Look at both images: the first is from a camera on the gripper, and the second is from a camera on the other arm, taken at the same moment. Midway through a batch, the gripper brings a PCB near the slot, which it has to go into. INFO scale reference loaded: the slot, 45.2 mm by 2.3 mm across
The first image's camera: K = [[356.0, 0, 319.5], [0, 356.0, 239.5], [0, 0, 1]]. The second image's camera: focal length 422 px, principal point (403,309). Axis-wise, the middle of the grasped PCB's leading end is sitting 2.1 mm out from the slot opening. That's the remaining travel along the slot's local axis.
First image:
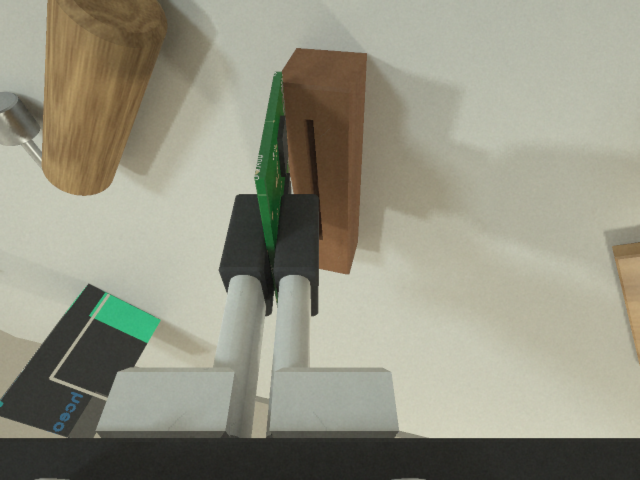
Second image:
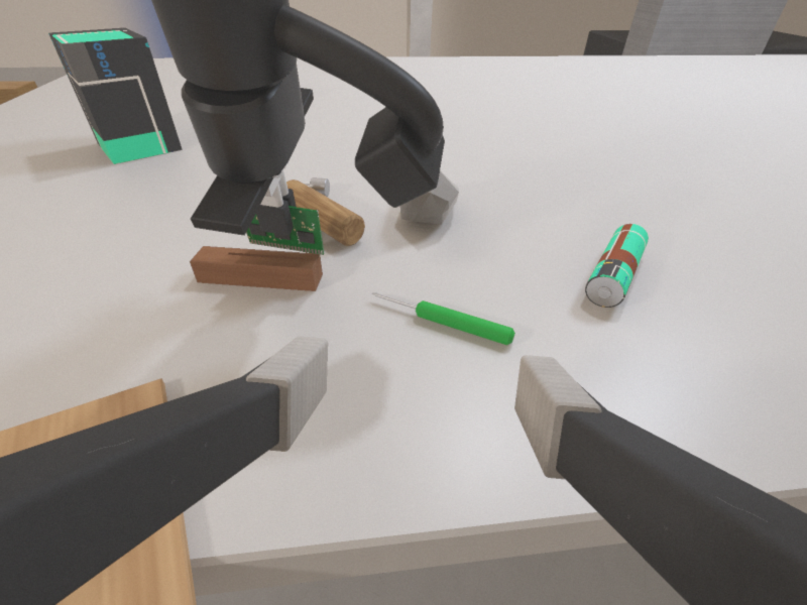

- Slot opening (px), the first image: (315,190)
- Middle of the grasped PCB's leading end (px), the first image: (286,160)
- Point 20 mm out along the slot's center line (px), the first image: (292,247)
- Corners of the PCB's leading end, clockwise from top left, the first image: (274,72), (282,72), (294,221), (288,221)
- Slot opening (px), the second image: (265,256)
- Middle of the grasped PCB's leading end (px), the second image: (287,248)
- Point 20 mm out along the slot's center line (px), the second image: (258,225)
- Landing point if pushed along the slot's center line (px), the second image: (287,251)
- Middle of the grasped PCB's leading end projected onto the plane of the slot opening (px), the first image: (288,155)
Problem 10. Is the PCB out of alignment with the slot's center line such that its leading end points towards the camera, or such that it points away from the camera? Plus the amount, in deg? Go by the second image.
16° away
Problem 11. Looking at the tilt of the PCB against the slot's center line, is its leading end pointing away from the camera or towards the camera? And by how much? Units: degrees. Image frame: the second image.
16° away
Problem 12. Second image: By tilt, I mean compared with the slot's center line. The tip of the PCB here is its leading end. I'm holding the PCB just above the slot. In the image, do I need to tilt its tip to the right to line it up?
No
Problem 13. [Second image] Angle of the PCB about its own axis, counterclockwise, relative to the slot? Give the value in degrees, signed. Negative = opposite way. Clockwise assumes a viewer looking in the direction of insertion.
-3
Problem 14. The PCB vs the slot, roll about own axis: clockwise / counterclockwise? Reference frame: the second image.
Clockwise
